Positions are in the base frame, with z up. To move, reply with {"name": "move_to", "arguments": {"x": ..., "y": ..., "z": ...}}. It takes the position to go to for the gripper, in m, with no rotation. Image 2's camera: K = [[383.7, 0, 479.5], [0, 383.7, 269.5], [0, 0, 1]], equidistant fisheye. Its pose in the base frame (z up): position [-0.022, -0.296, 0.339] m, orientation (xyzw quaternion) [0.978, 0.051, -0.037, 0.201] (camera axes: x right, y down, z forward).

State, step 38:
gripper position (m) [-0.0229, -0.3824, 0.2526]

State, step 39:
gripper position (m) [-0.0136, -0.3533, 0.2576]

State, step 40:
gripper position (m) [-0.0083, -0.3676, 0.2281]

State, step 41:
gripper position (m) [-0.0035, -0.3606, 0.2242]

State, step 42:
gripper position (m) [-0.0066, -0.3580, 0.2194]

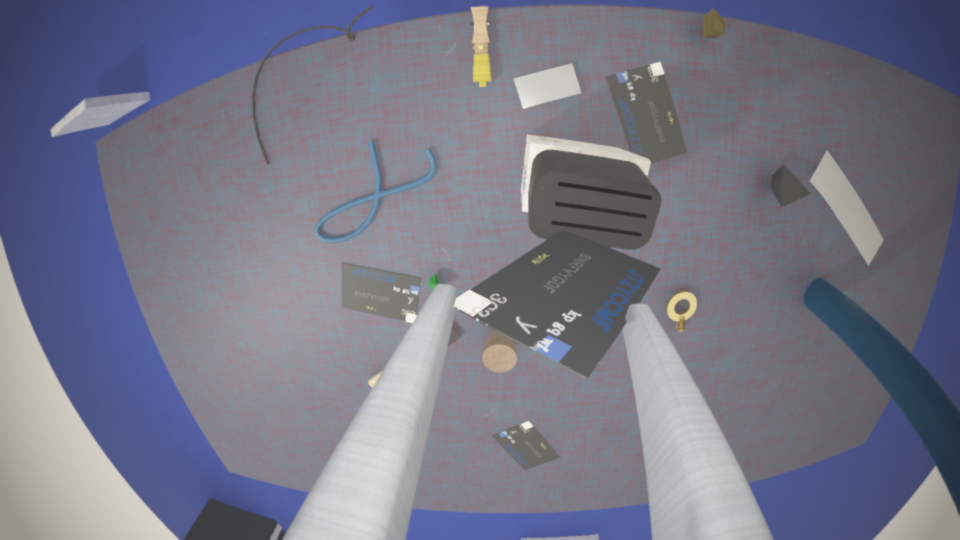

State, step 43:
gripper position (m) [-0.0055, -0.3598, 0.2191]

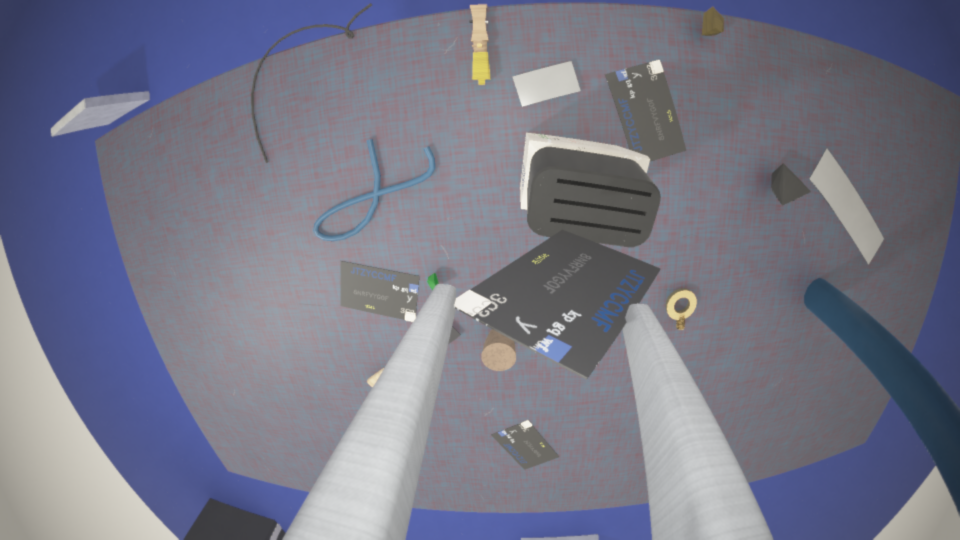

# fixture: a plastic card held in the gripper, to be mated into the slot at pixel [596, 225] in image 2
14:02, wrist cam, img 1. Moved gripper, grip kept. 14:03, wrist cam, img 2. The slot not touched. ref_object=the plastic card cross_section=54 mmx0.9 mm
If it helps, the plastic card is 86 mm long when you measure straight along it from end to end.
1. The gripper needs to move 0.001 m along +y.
{"name": "move_to", "arguments": {"x": -0.0055, "y": -0.3588, "z": 0.2191}}
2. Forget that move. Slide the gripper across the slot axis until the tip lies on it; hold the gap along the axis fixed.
{"name": "move_to", "arguments": {"x": -0.0043, "y": -0.3672, "z": 0.2177}}
